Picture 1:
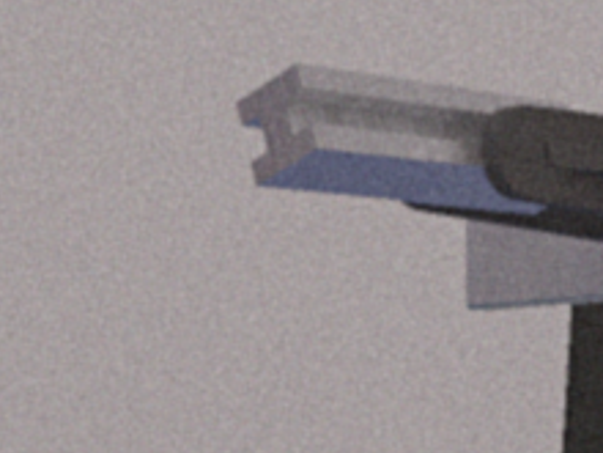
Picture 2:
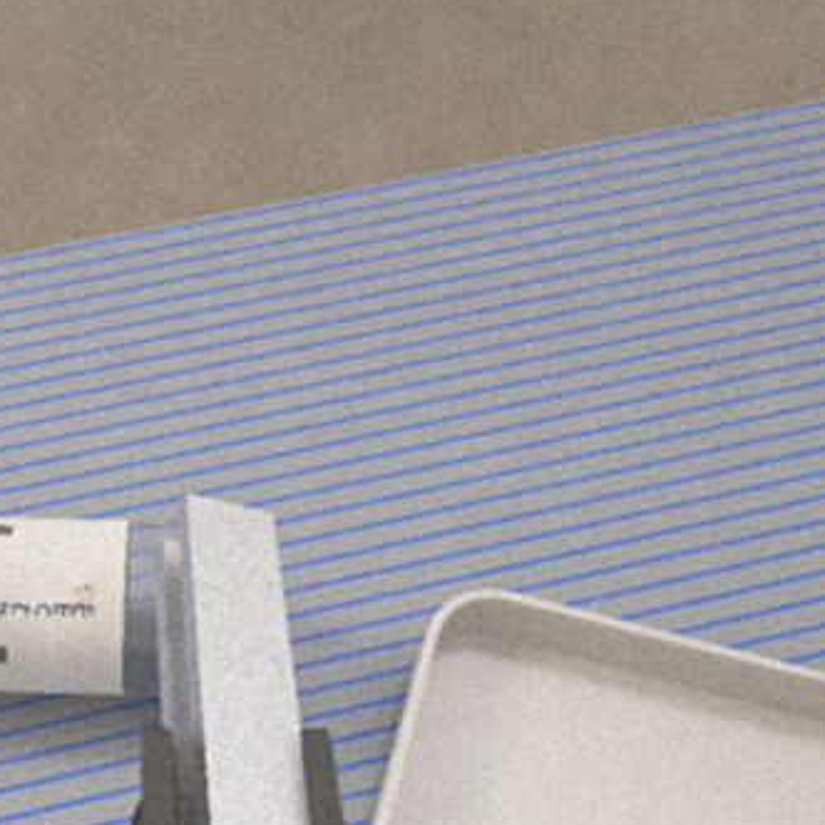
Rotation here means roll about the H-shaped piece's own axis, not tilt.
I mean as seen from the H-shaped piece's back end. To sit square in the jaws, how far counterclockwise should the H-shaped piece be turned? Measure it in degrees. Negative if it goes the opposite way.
+19
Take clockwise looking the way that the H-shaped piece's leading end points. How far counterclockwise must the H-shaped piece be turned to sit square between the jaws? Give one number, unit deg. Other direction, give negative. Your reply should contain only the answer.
+19
